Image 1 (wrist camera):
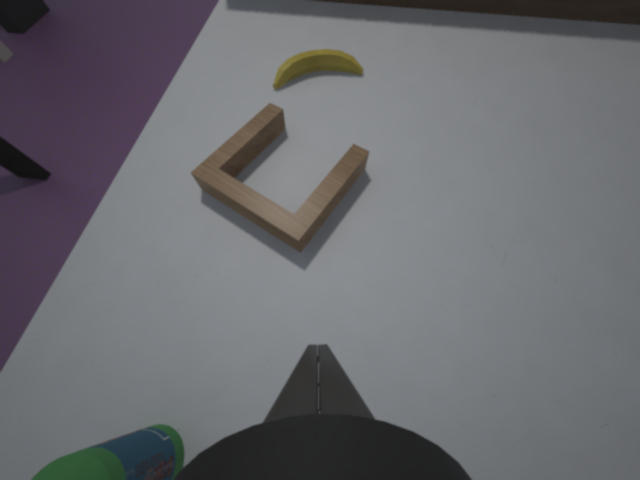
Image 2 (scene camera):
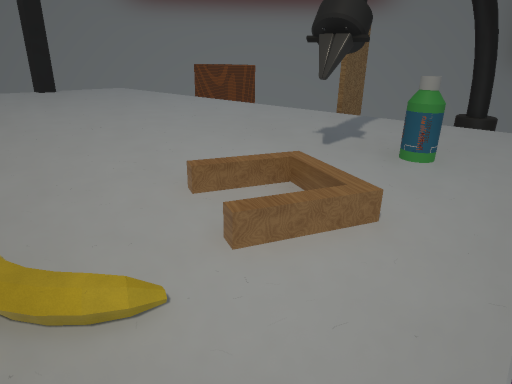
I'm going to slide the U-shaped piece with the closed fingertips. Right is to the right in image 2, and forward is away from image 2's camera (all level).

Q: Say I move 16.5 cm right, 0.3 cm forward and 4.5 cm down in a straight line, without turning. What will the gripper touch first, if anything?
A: The bottle
